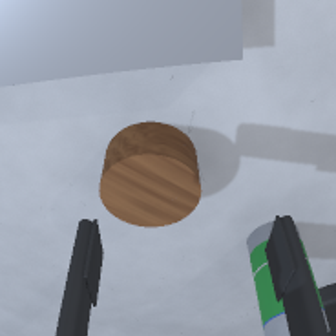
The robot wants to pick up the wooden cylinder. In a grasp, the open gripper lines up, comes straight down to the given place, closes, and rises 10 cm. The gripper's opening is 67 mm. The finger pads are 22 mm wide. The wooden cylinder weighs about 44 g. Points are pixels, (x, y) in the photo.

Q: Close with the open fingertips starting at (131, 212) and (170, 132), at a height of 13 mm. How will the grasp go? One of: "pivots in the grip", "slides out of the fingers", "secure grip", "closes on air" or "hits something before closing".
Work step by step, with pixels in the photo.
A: Way in: clear.
The fingers overlap it by 17 mm from their tips.
Width at the pads: 55 mm
Once gripped, the pads press on it head-on.
Weight: about 44 g
Center of mass: (150, 176), 0 mm horizontally from the middle of where it's gripped
The pads can hold that.
Answer: secure grip
